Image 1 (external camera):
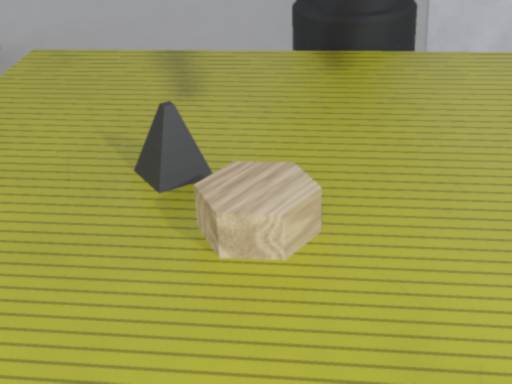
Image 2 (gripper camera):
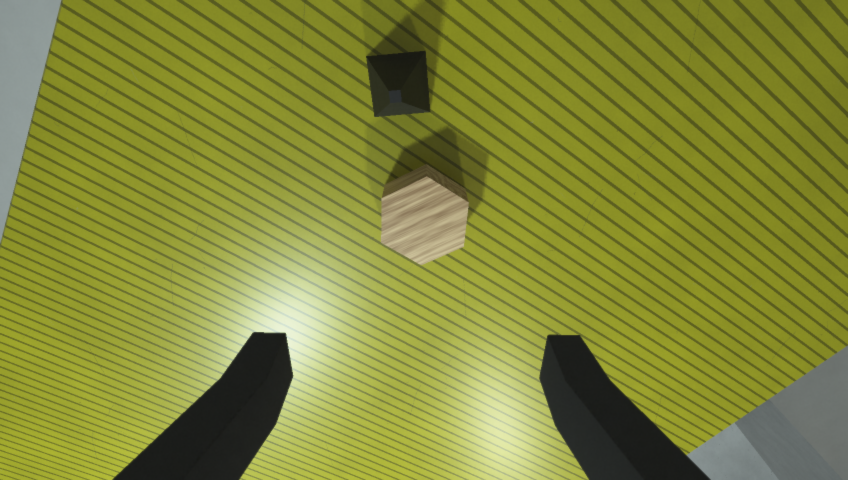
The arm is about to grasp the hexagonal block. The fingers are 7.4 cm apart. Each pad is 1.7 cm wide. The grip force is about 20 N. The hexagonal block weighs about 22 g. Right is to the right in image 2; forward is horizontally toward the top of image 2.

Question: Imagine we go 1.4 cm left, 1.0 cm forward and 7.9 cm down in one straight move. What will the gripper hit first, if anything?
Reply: Nothing
